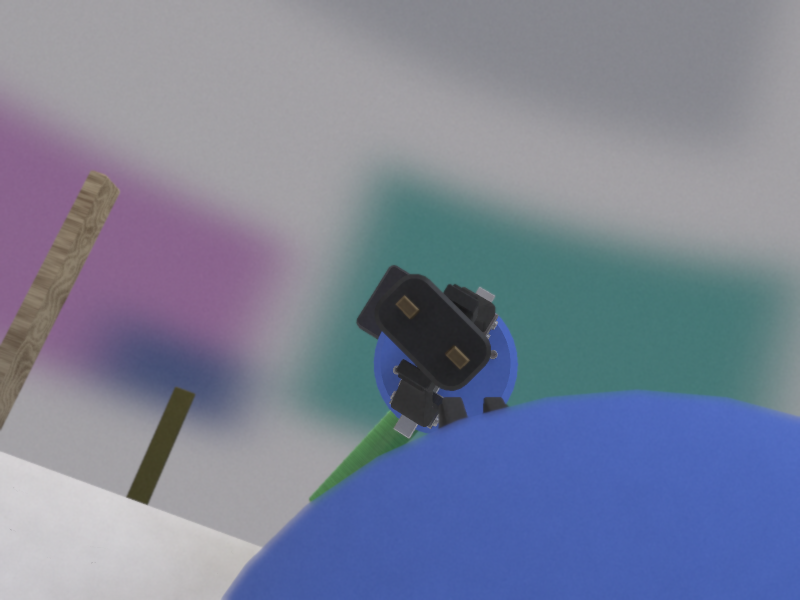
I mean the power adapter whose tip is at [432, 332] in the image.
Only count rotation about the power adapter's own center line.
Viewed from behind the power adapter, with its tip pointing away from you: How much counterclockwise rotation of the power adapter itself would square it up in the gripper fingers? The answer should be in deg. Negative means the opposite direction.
-13.8
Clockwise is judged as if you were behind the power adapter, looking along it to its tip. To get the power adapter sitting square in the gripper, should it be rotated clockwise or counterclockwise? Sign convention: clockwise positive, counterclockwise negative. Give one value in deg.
+13.8
